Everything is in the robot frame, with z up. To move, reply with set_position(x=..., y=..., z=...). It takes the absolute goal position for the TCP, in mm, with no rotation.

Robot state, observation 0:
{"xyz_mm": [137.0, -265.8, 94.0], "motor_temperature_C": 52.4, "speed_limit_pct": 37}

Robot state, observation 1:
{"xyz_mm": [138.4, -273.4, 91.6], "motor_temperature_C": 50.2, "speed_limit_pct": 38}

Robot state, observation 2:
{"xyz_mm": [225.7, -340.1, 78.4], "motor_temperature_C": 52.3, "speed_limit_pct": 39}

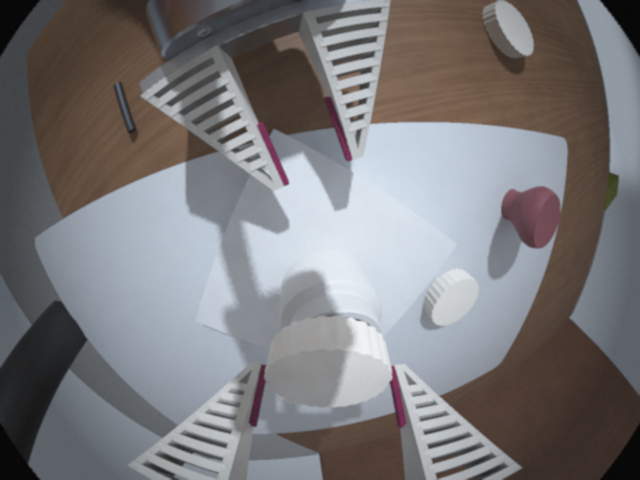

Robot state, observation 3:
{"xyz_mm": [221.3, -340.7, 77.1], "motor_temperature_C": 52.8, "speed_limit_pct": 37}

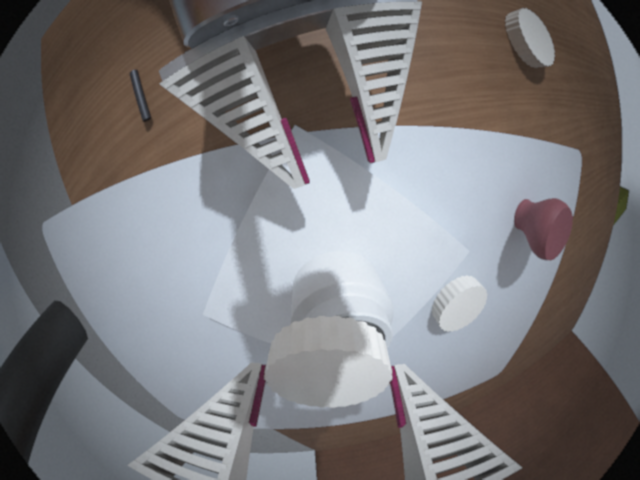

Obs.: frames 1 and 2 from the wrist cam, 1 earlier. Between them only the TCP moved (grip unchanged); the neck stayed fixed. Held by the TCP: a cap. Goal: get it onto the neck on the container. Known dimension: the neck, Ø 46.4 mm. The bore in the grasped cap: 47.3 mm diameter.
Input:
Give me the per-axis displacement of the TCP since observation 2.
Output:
[-4.4, -0.6, -1.3]

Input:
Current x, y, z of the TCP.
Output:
[221.3, -340.7, 77.1]
